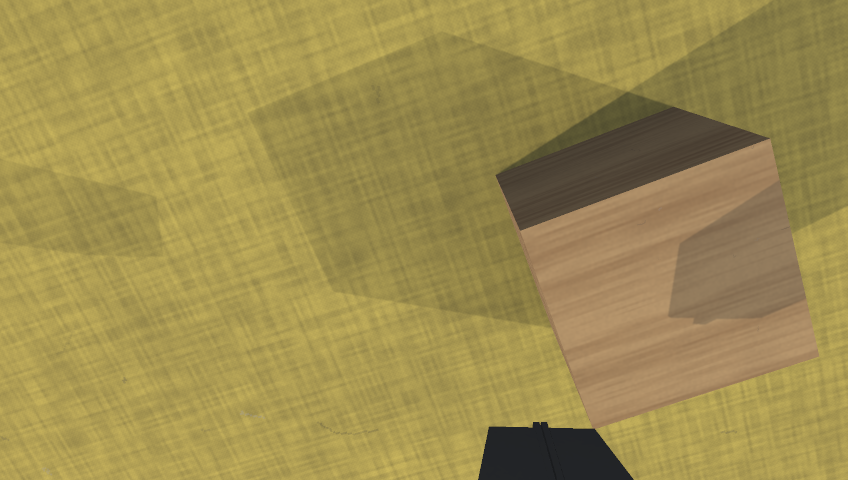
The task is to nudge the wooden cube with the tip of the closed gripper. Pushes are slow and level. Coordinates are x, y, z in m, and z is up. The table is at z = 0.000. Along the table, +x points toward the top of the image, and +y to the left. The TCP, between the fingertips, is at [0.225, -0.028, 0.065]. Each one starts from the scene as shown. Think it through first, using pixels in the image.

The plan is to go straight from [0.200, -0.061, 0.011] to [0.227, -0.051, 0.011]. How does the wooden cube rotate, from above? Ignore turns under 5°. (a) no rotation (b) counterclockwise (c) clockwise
Center of mass: [636, 254]
Path: [627, 403] to [594, 307]
Looking along the push, its line passes 0.011 m left of the center of mass.
Pushing on the left turns it clockwise.
Answer: c

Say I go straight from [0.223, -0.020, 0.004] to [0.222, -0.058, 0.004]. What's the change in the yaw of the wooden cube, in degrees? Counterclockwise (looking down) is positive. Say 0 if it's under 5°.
Center of mass: [636, 254]
Path: [466, 308] to [617, 313]
Looking along the push, its line passes 0.022 m right of the center of mass.
Pushing on the right turns it counterclockwise.
Answer: 48

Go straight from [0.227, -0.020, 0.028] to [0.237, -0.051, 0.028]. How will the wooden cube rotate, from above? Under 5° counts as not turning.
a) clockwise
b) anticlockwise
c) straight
Center of mass: [636, 254]
Path: [472, 341] to [622, 296]
Looking along the push, its line passes 0.006 m right of the center of mass.
Pushing on the right turns it counterclockwise.
Answer: b
